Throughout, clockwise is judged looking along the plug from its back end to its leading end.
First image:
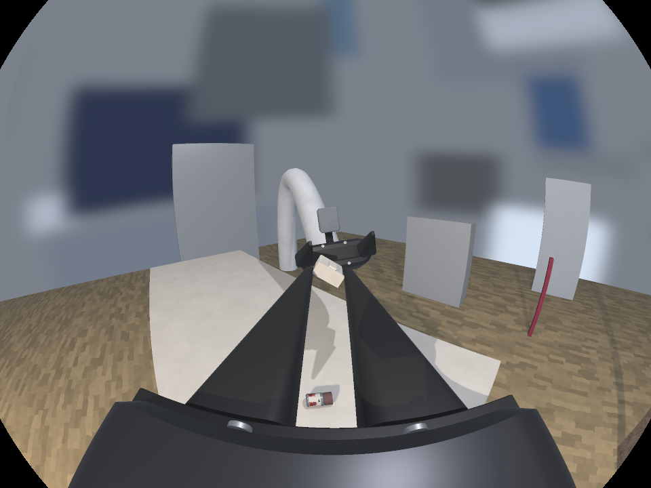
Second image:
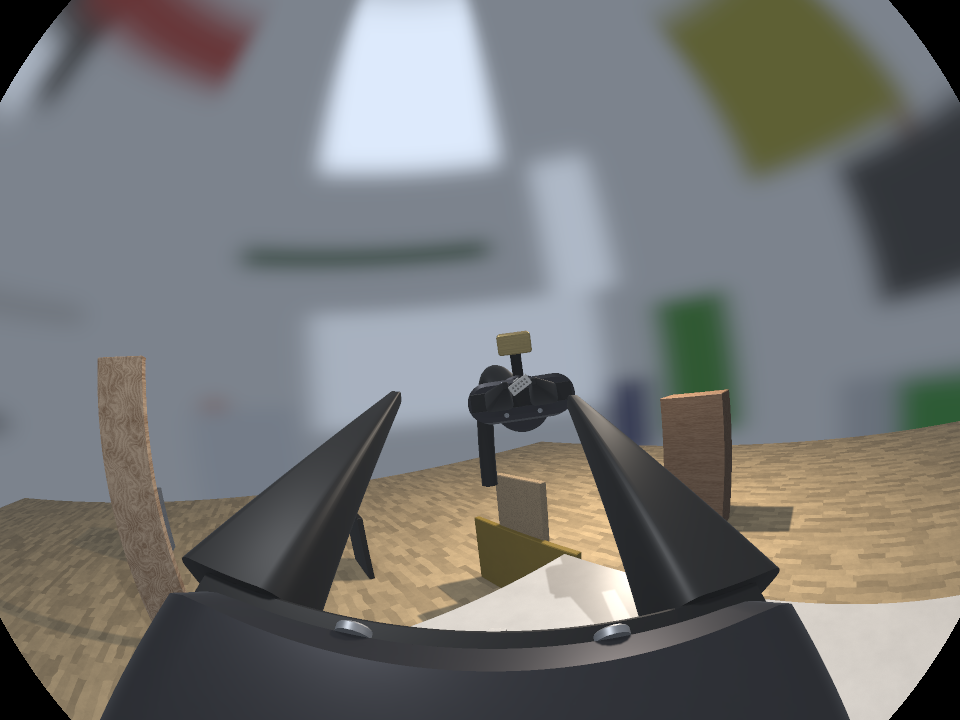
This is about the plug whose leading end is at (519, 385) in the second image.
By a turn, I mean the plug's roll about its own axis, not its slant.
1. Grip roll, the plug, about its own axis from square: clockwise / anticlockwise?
Clockwise
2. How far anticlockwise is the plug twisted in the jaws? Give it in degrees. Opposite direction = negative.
-29.5
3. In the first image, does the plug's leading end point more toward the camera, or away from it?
Away
